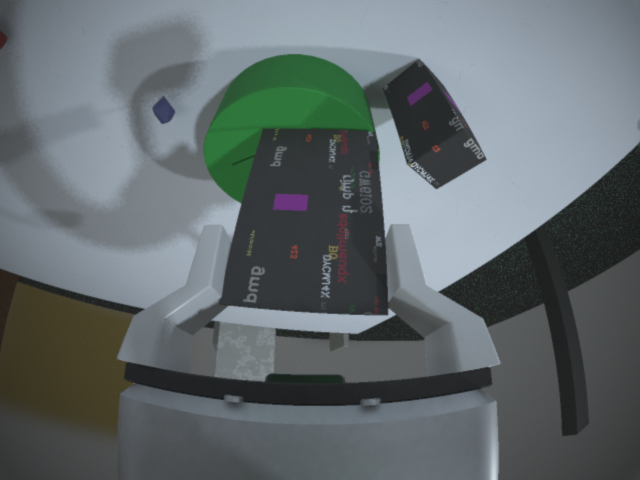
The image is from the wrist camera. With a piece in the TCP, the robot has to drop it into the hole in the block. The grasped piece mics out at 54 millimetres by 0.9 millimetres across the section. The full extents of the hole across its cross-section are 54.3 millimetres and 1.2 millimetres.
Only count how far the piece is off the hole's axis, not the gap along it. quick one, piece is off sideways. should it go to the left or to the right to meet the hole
to the left
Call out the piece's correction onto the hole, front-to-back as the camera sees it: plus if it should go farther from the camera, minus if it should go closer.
+17.3 mm
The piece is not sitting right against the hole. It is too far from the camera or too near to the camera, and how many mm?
Too near to the camera, by 17.3 mm.
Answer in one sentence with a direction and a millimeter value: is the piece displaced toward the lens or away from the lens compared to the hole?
It is displaced 17.3 mm toward the lens.
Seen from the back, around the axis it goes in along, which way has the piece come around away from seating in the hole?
Clockwise
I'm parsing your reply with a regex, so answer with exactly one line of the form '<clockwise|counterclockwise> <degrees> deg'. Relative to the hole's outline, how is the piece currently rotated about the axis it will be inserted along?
clockwise 23 deg
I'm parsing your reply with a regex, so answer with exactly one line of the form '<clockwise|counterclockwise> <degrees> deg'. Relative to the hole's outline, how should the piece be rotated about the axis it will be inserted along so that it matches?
counterclockwise 23 deg
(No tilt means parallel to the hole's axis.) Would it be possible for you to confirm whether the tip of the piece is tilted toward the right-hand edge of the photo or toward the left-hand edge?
It is tilted toward the right-hand edge.
